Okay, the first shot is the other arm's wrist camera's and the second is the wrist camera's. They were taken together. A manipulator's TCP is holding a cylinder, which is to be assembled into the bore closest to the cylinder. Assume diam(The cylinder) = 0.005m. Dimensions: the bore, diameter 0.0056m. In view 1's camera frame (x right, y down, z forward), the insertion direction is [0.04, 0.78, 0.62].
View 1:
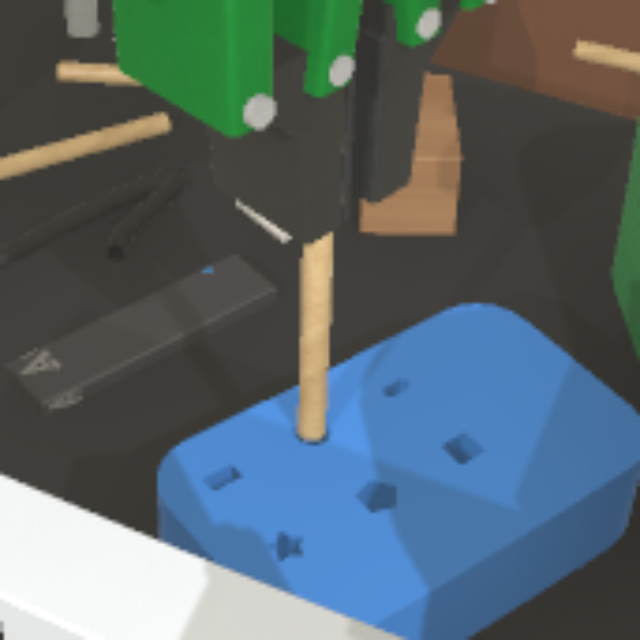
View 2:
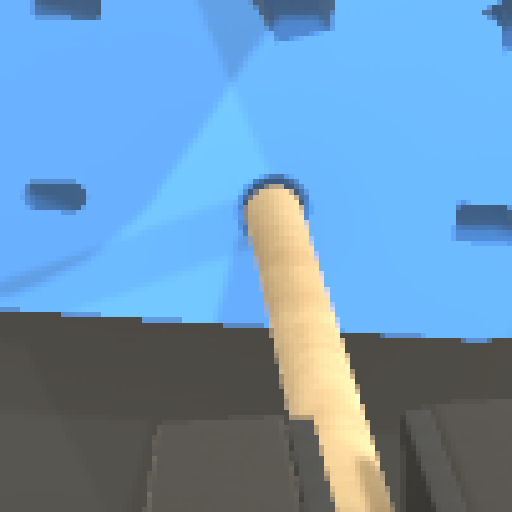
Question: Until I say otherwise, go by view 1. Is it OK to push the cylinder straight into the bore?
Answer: Yes. It's lined up and straight, so push it straight in.
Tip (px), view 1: [311, 430]
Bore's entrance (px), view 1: [312, 431]
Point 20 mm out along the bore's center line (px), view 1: [315, 350]
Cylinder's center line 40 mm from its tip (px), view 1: [317, 258]
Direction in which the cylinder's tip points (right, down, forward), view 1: [0.05, 0.78, 0.62]
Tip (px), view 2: [273, 213]
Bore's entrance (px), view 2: [273, 210]
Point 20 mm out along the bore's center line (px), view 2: [297, 303]
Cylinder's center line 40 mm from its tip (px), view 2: [330, 429]
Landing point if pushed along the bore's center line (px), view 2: [273, 212]
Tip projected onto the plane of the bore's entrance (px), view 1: [311, 431]
